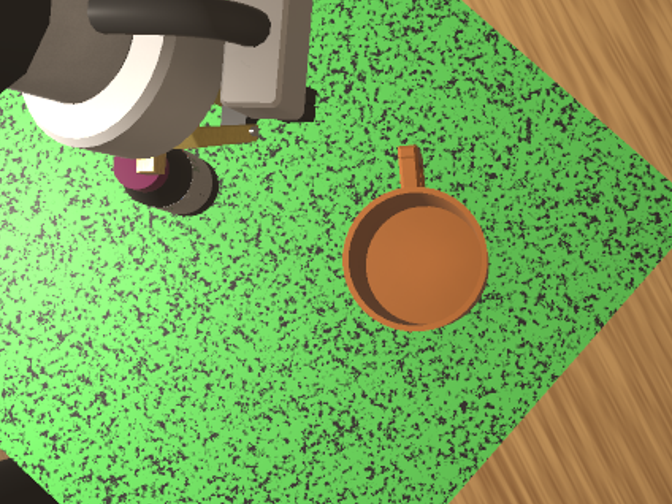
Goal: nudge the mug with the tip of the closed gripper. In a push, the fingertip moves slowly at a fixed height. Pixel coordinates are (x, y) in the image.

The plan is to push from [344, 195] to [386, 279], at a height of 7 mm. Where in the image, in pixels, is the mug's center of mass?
[420, 254]

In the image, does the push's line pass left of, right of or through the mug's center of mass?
Left of it

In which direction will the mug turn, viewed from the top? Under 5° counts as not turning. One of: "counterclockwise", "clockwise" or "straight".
counterclockwise
